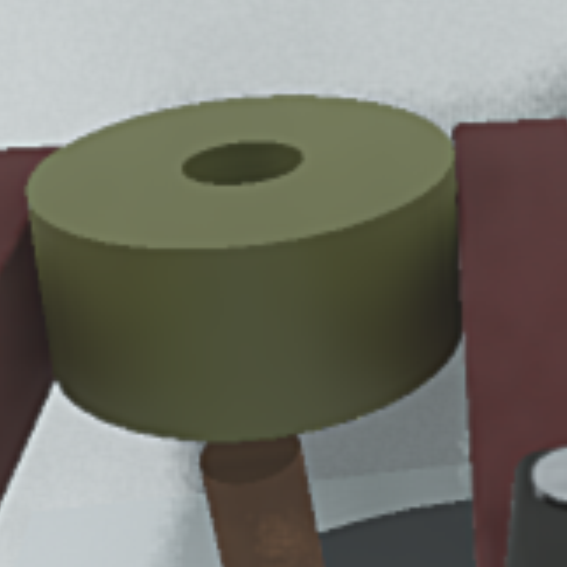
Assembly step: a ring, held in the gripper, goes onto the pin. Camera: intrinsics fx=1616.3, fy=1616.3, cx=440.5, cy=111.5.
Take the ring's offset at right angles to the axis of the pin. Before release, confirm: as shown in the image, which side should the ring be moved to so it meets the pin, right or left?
Left
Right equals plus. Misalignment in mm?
2 mm
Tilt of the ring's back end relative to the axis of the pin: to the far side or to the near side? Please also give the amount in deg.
4° to the far side
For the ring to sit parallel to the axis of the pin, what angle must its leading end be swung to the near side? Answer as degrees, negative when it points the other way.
-4
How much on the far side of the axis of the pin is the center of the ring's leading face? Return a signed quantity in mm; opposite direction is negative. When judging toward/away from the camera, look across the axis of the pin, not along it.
-3
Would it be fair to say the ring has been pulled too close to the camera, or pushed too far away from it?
pulled
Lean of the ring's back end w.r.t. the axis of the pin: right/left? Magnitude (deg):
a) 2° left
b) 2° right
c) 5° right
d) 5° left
c
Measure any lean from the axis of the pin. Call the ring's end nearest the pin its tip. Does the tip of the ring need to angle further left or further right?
Further right
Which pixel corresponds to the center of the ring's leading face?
[260, 338]
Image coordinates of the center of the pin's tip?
[249, 451]
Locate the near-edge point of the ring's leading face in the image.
[284, 439]
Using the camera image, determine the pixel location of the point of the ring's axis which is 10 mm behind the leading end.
[247, 211]
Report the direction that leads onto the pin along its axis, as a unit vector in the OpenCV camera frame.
[0.12, 0.90, 0.41]
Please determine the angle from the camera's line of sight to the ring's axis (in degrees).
64
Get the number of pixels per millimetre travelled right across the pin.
13.1
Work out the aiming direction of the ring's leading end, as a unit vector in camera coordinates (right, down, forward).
[0.05, 0.94, 0.33]
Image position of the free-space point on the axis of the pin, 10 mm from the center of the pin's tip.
[227, 341]
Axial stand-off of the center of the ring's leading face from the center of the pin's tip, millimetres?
11 mm
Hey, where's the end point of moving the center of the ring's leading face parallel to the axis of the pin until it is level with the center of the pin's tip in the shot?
[284, 463]
